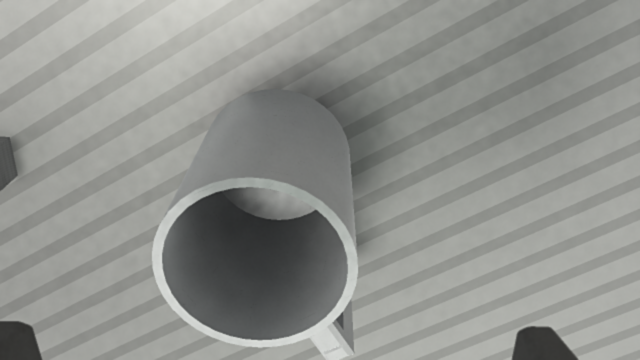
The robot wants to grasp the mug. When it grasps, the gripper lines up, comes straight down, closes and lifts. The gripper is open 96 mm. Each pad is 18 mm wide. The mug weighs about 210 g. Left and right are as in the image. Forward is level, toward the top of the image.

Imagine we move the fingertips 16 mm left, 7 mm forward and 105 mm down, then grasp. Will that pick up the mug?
No.

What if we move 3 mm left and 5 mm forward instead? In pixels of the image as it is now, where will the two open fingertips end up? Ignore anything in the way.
[20, 333] and [501, 338]

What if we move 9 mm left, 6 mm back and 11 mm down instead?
[28, 335] and [452, 339]
